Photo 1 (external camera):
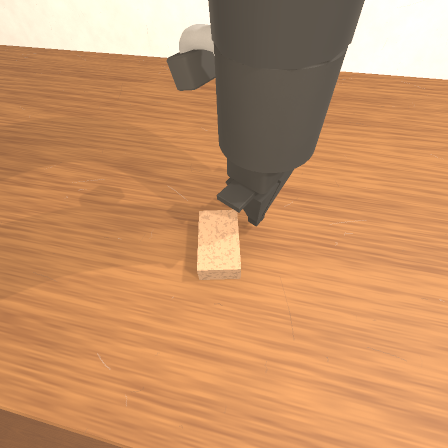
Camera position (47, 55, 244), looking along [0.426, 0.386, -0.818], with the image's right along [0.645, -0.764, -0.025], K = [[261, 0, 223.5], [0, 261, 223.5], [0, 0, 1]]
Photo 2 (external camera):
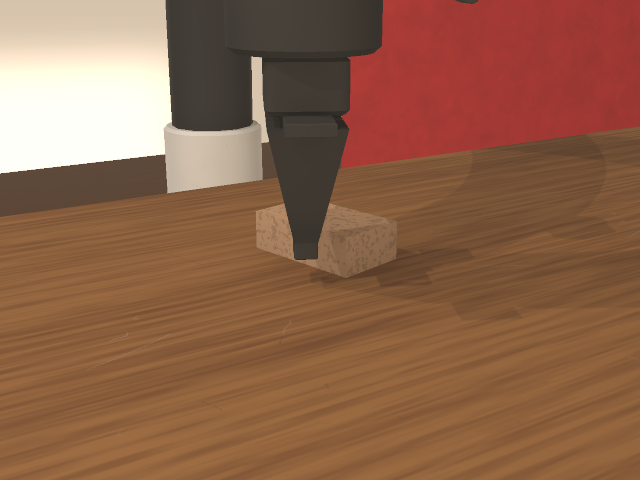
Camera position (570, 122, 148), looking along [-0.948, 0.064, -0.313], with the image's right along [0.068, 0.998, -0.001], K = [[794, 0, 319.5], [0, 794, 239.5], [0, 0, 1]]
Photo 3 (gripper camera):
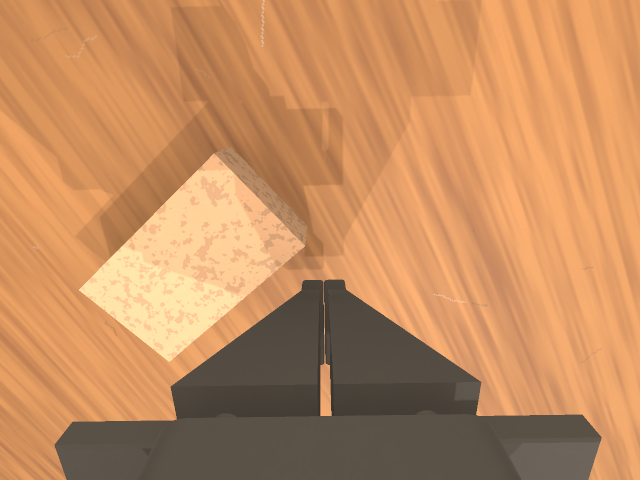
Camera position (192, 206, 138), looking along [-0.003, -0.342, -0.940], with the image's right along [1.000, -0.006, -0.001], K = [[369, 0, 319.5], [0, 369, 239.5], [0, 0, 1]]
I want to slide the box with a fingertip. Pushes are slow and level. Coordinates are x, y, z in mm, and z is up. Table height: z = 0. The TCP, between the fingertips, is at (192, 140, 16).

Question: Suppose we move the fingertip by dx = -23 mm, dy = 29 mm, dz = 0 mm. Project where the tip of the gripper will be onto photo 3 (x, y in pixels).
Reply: (258, 219)

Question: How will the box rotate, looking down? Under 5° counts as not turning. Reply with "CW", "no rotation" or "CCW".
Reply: CCW

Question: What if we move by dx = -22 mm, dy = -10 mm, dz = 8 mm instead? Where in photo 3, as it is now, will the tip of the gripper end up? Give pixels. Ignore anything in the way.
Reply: (263, 328)

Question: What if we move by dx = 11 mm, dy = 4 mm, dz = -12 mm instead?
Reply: (351, 270)

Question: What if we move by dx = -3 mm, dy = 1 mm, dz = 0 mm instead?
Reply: (317, 290)
